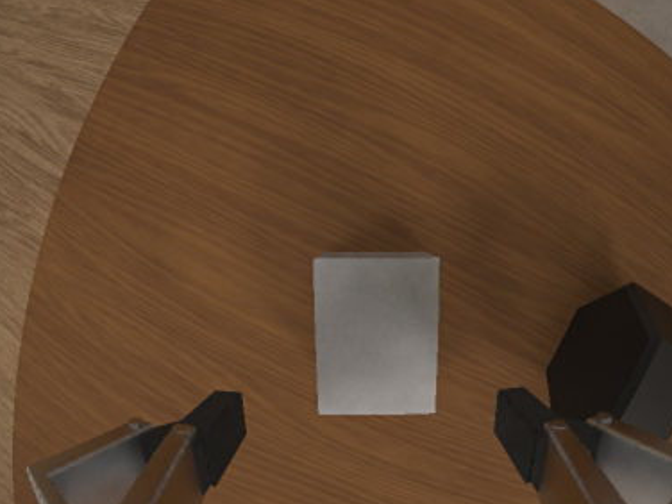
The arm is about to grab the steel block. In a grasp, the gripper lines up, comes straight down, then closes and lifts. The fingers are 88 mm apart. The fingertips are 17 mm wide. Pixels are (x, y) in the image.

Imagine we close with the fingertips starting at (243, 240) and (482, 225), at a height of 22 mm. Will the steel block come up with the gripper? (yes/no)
no
